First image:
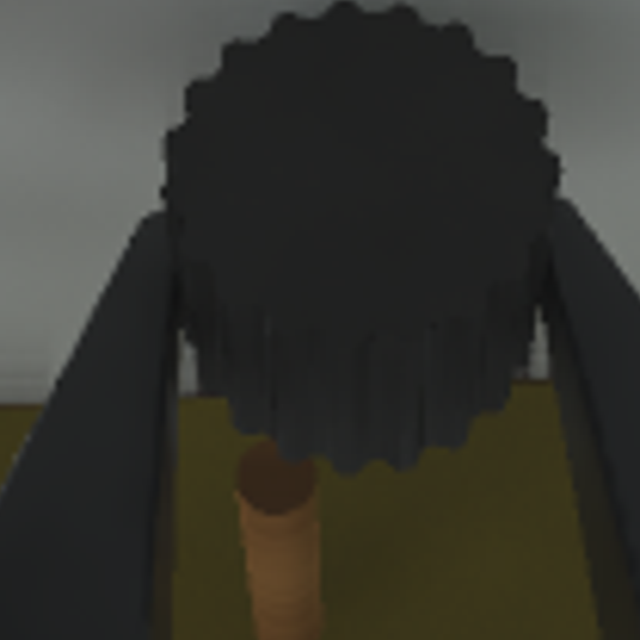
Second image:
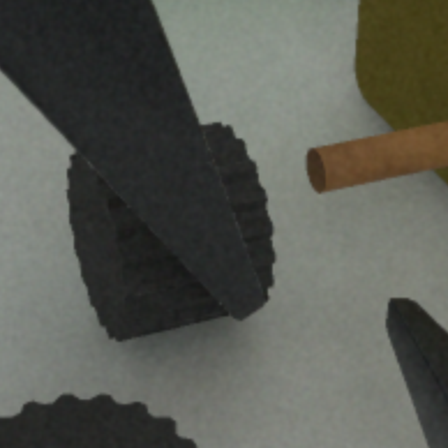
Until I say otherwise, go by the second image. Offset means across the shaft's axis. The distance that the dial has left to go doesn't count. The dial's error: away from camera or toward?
Away from the camera.
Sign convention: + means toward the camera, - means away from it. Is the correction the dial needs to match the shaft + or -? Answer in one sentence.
The correction is +.
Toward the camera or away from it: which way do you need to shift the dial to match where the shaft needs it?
Toward
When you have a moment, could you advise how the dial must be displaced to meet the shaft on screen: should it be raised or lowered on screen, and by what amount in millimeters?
Raised, 3.4 mm
